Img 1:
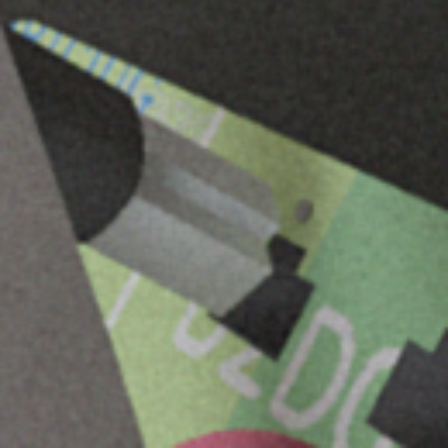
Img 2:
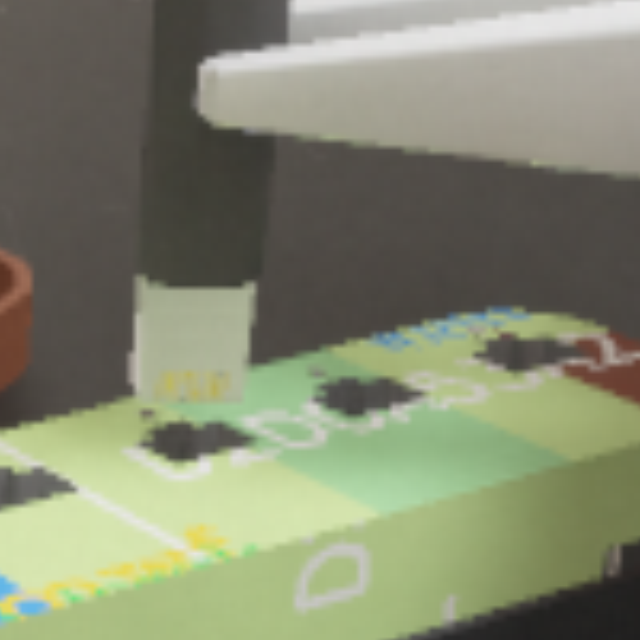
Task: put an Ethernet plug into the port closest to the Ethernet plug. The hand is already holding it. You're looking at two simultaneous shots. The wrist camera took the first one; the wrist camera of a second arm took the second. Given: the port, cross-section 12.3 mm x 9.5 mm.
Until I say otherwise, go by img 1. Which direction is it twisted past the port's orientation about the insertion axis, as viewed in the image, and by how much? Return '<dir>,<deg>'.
clockwise,32.3
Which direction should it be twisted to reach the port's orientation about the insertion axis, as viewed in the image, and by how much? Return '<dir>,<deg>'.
counterclockwise,32.3
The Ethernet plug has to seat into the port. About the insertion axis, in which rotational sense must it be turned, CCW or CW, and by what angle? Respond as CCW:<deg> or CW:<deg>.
CCW:32.3
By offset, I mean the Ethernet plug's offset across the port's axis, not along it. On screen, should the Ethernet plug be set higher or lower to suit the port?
lower
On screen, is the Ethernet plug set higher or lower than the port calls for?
higher
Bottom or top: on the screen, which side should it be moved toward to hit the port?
bottom
